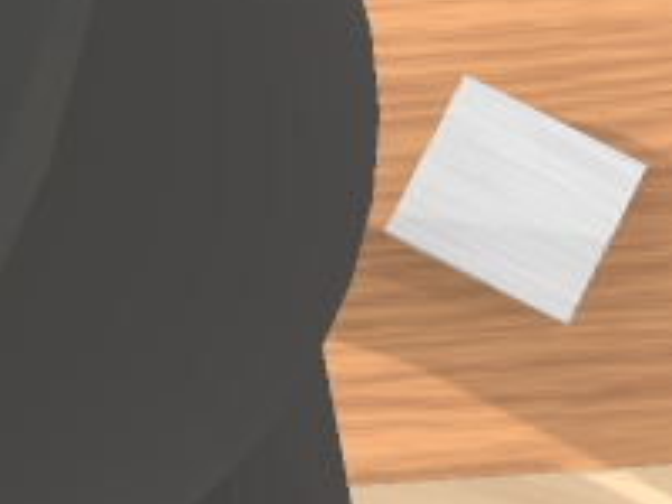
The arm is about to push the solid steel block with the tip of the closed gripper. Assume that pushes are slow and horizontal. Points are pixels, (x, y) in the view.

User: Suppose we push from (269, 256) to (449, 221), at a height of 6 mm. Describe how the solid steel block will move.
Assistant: It slides along with almost no turn.

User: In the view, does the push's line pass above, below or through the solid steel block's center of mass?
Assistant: Through it

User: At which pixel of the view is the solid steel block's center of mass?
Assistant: (517, 204)

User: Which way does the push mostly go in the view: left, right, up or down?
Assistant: right
